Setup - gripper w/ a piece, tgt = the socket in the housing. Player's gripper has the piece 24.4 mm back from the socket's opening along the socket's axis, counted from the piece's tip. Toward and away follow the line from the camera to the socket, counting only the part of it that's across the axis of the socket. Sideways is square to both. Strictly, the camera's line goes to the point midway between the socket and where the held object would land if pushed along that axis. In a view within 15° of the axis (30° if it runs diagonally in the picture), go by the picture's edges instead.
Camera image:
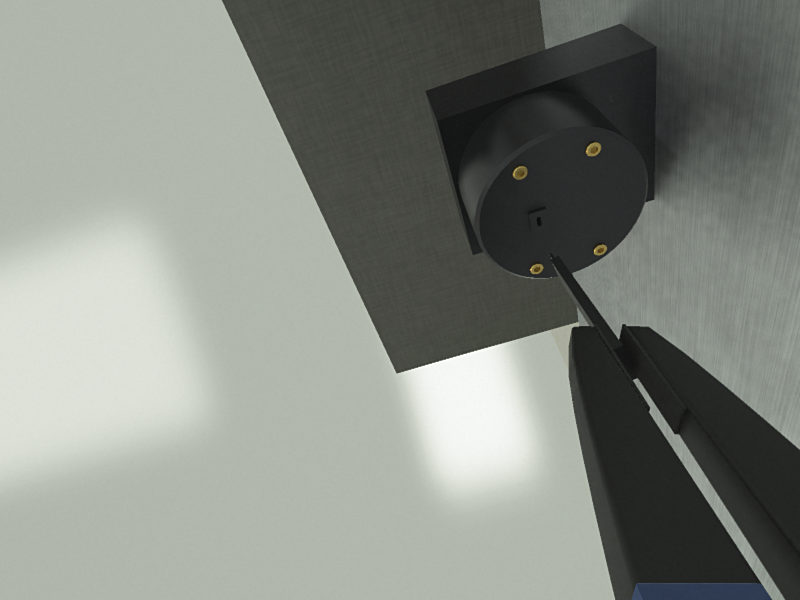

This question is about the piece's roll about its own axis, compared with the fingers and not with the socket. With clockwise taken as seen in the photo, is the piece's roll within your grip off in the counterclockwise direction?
Yes
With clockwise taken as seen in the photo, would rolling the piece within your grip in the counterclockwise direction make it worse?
Yes
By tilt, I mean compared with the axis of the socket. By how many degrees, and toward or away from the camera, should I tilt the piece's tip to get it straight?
20 degrees, toward the camera.
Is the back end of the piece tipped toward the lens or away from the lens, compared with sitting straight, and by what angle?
Toward the lens, 20°
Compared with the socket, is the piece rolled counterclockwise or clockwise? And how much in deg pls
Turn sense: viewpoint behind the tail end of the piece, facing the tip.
Can't tell exactly from this view: probably between 2° clockwise and 28° counterclockwise. I'd look again from closer, or from another side.
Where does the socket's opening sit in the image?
(539, 221)
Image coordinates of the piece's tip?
(552, 257)
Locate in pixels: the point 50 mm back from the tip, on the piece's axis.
(588, 311)
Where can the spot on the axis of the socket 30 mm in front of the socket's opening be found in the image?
(563, 265)
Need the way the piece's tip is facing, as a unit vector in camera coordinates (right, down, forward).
[0.04, -0.39, 0.92]
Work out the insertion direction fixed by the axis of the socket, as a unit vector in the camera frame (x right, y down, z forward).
[-0.11, -0.65, 0.75]
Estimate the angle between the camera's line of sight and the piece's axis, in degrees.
23°
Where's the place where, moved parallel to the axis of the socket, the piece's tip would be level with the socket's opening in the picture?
(533, 223)
